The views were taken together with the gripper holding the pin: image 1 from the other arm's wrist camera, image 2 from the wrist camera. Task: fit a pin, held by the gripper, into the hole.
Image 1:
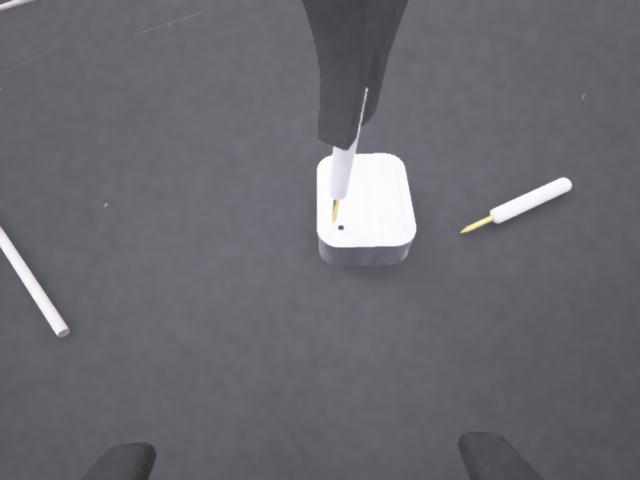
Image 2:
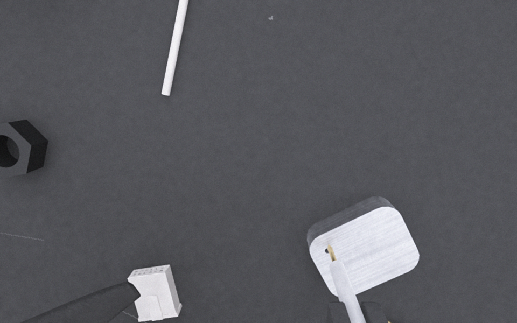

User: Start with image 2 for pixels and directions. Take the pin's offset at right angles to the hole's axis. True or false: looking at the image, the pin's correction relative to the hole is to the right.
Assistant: False

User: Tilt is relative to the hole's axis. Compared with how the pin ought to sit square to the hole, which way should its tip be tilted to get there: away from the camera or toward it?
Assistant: Away from the camera

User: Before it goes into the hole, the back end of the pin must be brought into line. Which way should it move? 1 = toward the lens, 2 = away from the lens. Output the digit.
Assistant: 1

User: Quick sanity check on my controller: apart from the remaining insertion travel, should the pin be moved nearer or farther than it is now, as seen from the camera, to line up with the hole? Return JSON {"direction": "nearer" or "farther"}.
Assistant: {"direction": "farther"}
